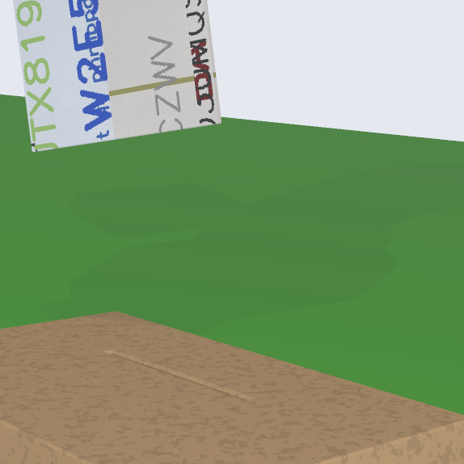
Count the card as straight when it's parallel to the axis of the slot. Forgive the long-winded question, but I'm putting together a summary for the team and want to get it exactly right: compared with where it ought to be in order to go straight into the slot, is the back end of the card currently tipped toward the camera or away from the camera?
Away

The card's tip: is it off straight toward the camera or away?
Toward, by 7°.

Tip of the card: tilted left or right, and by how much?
Right by 7°

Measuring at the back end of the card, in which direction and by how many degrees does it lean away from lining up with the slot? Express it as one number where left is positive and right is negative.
+7°

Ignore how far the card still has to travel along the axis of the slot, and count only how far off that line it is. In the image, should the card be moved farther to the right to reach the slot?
Yes

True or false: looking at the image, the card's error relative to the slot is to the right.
False

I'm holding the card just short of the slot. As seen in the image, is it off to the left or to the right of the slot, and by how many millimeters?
To the left, 11.4 mm

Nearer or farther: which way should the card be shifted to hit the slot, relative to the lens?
Farther

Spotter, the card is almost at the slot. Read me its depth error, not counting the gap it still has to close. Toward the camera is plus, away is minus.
+15.4 mm

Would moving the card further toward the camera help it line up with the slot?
No
